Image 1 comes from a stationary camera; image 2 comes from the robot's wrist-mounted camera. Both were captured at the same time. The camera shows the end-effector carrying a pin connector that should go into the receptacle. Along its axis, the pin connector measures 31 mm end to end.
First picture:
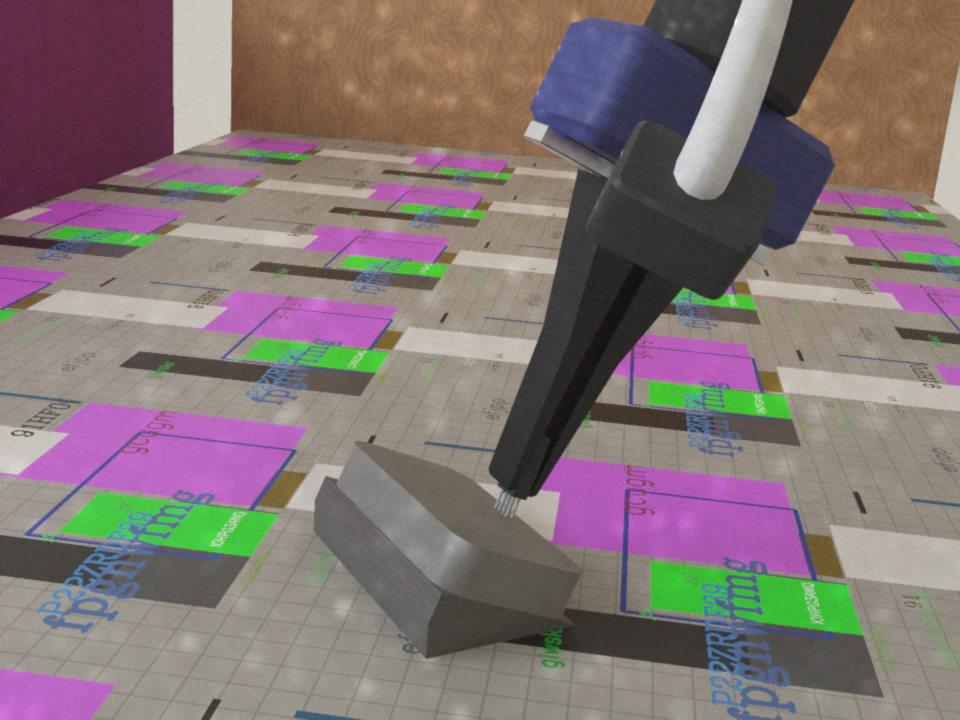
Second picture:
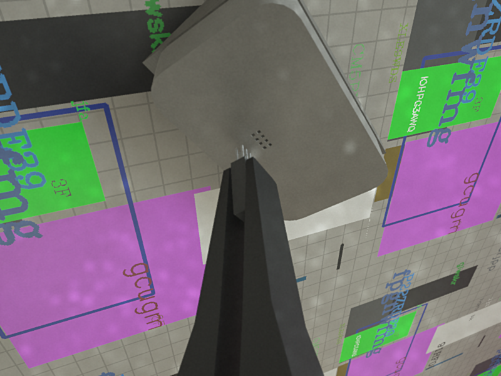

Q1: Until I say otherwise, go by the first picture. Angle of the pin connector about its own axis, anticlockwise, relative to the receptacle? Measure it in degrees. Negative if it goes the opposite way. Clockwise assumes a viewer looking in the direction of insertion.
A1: -1
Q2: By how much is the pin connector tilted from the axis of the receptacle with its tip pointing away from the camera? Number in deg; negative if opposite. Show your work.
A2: If it were straight, the pin connector would be seen about 78° from end-on
It's seen about 79° from end-on
Its back end leans 79 - 78 = 1° further from the camera, so its tip points nearer to the camera
Answer: -1
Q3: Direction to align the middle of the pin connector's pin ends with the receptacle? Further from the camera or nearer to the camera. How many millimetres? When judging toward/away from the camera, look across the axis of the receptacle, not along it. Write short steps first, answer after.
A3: The first picture: tip at (503, 513), receptacle at (484, 513)
The second picture: tip at (244, 153), receptacle at (261, 140)
Let g be the gap along the axis, d the offset away from the first picture's camera, and s the offset to the right in the first picture
s ≈ 6.1 mm
In the first picture it looks 2.8 mm out along the axis: 0.98 g + 0.21 d = 2.8
In the second picture it looks 4.2 mm out along the axis: 0.66 g + 0.74 d - 0.11 s = 4.2
Solving: g = 1.8 mm, d = 5.0 mm
Answer: nearer, 5.0 mm
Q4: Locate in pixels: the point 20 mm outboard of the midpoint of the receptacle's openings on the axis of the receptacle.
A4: (507, 461)
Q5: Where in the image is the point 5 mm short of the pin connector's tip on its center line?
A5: (508, 500)
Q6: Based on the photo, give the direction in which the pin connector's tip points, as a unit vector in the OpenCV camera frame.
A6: [-0.37, 0.93, 0.08]
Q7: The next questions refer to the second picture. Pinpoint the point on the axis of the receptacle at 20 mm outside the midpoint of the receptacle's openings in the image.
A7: (265, 179)
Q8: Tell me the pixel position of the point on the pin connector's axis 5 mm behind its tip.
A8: (245, 162)
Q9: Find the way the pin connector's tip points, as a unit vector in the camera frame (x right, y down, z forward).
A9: [-0.08, -0.75, 0.65]
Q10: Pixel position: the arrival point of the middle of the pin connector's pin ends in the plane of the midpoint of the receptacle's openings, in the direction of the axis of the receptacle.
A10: (244, 149)
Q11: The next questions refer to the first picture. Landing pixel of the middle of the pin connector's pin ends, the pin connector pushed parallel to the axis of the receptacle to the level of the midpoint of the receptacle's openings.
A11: (501, 517)
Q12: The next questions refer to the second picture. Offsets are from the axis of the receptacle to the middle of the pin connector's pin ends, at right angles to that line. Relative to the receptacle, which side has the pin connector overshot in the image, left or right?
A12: Left
